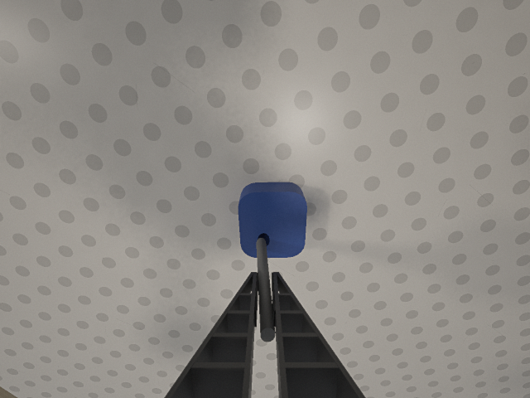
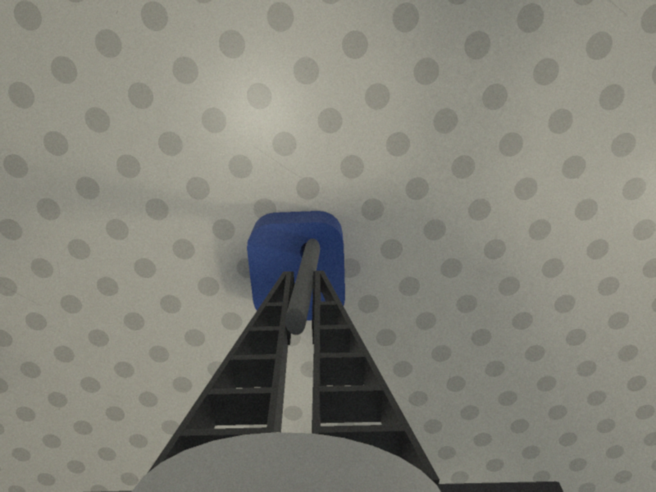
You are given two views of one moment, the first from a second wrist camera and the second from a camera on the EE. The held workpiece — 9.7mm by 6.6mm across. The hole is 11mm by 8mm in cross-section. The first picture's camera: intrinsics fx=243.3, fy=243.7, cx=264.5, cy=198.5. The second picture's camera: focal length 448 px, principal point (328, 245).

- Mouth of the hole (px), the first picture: (263, 240)
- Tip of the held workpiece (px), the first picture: (261, 243)
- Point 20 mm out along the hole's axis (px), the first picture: (263, 259)
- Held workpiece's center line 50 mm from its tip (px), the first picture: (265, 304)
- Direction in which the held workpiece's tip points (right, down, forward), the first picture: [-0.06, -0.44, 0.90]
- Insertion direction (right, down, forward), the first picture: [0.00, -0.42, 0.91]
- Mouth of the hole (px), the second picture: (309, 253)
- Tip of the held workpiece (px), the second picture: (312, 248)
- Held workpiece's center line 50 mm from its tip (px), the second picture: (301, 298)
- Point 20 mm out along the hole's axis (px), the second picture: (307, 272)
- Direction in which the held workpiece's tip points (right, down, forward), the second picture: [0.05, -0.35, 0.94]
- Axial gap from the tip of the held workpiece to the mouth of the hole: 0.4 mm
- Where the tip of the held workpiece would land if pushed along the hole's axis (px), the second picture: (312, 248)
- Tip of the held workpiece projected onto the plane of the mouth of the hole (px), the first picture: (261, 243)
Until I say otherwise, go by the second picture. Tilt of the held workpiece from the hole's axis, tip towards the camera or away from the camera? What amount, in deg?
Away, 1°
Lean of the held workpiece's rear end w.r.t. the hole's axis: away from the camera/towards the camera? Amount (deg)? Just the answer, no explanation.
Towards, 1°
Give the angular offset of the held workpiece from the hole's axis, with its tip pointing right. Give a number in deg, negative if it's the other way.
4
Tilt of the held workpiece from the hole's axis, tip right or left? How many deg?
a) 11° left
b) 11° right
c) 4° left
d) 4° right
d
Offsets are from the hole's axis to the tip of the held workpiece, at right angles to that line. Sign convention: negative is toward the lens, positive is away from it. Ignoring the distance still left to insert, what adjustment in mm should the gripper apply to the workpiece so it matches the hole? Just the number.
2.8
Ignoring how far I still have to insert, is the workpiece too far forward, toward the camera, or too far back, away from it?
It's too far forward.
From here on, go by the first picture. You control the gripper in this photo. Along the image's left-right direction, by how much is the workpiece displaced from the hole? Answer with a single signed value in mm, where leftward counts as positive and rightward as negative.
+1.8 mm
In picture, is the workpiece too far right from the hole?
No
